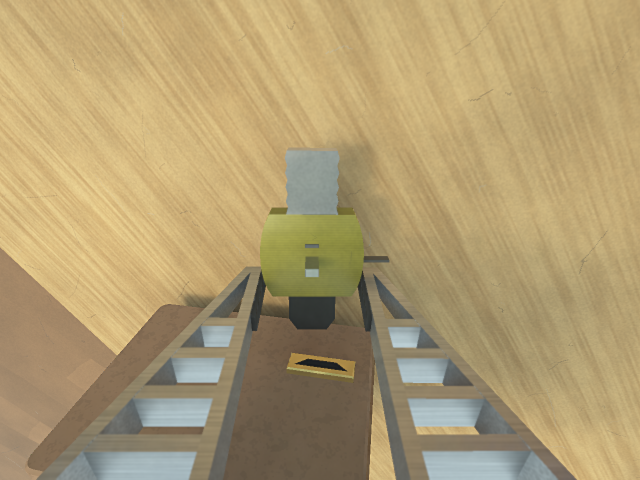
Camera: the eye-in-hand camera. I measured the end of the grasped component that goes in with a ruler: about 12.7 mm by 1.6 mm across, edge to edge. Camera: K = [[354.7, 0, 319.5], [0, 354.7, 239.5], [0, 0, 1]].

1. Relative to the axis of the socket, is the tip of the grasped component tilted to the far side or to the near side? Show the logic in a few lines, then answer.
If it were straight, the grasped component would be seen about 47° from end-on
It's seen about 55° from end-on
Its rear end leans 55 - 47 = 8° to the far side, so its tip points to the near side
Answer: Near side
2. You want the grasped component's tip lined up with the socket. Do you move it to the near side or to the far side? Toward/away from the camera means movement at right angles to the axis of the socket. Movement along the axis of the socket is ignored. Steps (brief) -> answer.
Tip at (312,328), socket at (321,364)
Gap along the axis ≈ 11.9 mm
Pushed straight in, it lands at (312,357)
Its miss has a component of 6.3 px to the far side
Scale that way ≈ 2.63 px/mm
Offset = 6.3 / 2.63 = 2.4 mm
Answer: Near side
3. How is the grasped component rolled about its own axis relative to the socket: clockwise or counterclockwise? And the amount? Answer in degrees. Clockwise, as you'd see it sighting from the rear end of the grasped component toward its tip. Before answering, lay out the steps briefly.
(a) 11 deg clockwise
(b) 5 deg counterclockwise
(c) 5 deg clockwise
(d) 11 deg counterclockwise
Across its tip, its midline runs from (297,328) to (326,328)
Matched to the socket, that would run from (298,326) to (325,329)
So it's rolled about 11° counterclockwise
Answer: d
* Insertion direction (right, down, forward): [0.00, 0.87, 0.49]
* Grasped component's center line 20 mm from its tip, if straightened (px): (311,269)
